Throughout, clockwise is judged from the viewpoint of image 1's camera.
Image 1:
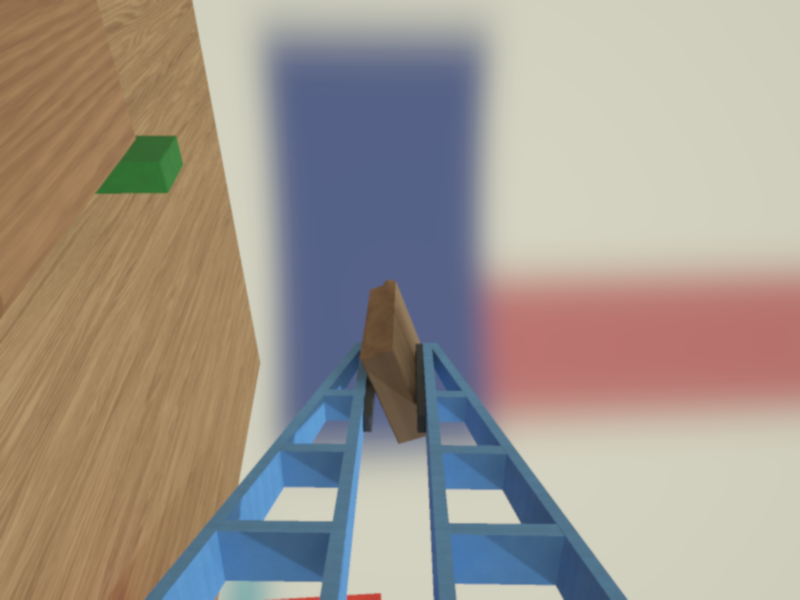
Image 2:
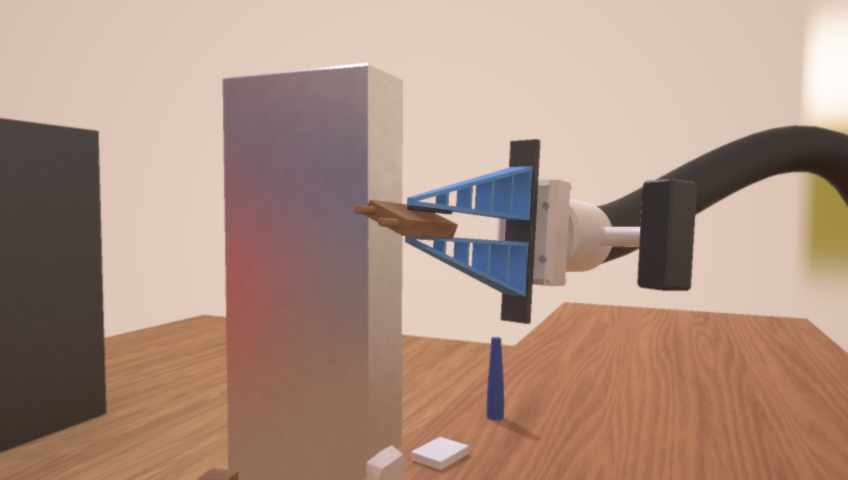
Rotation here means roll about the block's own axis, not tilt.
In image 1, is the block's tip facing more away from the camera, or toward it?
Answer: away
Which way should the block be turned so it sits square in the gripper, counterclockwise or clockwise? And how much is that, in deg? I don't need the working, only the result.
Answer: 20.4 degrees clockwise
